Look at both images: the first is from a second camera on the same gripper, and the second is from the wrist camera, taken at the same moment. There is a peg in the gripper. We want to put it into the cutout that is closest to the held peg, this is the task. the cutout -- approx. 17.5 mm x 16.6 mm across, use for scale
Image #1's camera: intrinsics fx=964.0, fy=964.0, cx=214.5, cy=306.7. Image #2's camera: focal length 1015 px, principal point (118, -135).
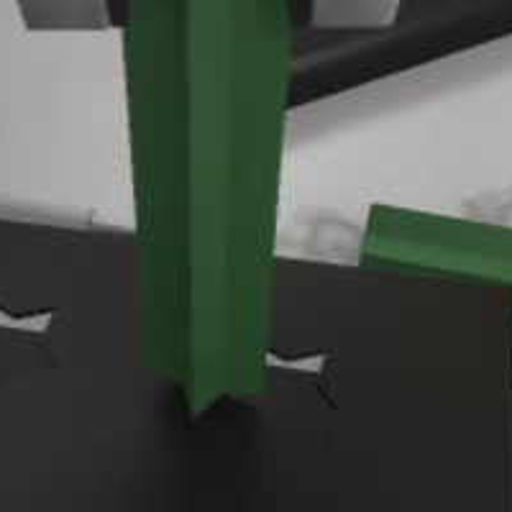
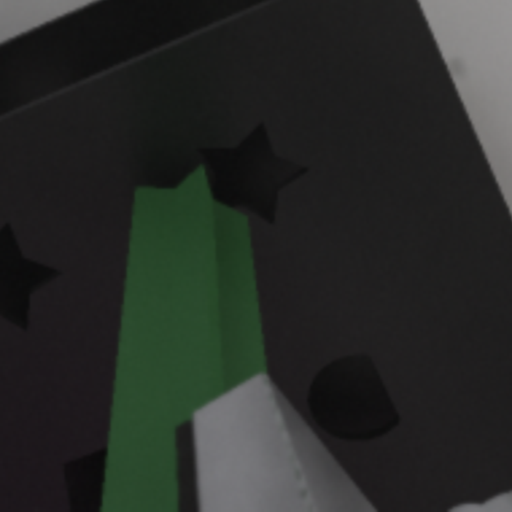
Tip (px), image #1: (208, 369)
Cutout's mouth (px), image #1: (282, 386)
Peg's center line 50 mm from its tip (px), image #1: (210, 75)
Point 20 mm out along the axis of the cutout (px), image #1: (290, 305)
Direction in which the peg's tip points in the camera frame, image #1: [-0.01, 0.66, 0.75]
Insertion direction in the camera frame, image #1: [0.01, 0.58, 0.81]
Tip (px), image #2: (186, 217)
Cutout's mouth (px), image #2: (249, 175)
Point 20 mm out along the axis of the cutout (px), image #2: (265, 256)
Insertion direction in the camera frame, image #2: [0.02, -0.23, 0.97]
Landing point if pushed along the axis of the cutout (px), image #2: (185, 206)
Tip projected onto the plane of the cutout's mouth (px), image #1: (209, 379)
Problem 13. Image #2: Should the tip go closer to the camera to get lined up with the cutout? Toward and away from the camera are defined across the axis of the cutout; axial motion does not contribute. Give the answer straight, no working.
Yes
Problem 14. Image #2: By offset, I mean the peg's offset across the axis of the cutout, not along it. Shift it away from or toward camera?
Toward
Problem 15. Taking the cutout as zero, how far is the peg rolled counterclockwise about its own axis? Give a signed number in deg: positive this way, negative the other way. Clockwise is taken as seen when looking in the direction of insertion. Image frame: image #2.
-3
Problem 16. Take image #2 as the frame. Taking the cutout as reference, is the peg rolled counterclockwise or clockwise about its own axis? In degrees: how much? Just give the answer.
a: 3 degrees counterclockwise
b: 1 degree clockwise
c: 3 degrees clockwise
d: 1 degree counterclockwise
c
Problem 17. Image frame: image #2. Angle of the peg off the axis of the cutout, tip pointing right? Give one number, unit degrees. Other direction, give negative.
2
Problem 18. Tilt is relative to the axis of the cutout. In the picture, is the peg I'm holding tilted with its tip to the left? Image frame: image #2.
No
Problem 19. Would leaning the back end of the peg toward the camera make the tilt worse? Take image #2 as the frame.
Yes
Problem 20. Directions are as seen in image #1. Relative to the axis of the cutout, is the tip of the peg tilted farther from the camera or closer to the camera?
Closer
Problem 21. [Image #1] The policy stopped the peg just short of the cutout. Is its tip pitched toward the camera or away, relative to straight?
Its tip is pitched toward the camera.
